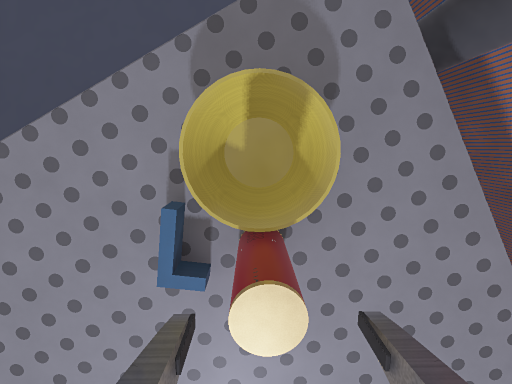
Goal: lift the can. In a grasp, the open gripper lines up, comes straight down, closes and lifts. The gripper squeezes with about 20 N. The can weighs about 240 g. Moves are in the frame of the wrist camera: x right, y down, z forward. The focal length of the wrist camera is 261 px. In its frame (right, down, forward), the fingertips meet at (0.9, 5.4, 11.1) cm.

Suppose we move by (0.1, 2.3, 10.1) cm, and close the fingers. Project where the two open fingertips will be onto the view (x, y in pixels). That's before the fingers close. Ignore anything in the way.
(226, 287) and (311, 286)

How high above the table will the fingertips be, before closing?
9.4 cm

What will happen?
It's held firmly, and lifts cleanly.
